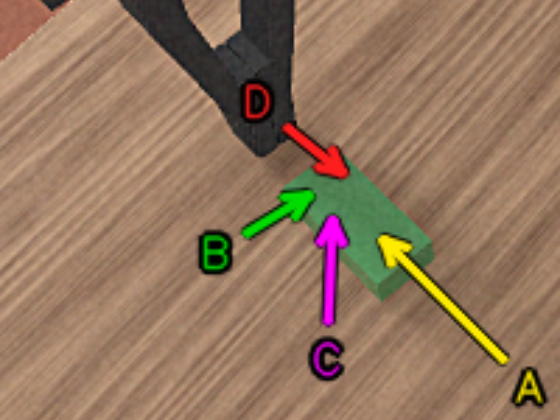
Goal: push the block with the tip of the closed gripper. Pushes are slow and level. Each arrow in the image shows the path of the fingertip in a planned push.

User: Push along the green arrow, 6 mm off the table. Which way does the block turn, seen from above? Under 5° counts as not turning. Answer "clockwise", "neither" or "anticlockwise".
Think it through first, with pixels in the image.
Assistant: The push goes from [246, 233] to [308, 195].
In the image, it goes mostly right.
The center of mass is at [358, 223].
The push's line passes above the center of mass.
Pushing right, above the center of mass, turns it clockwise.
Answer: clockwise
